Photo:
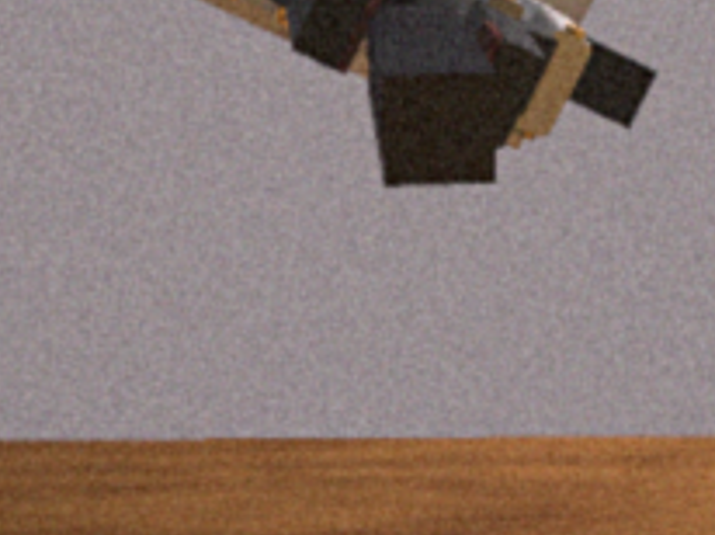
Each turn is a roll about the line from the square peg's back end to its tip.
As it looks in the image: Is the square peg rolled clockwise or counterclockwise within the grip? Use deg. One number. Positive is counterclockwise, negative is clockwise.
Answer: 27

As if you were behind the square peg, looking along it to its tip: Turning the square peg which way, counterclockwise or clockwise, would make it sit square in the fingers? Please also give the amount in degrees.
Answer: Counterclockwise, 27°

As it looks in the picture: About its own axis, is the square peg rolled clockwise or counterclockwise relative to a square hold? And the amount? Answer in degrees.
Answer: Counterclockwise, 27°

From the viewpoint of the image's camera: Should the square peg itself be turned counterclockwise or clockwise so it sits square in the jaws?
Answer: Clockwise
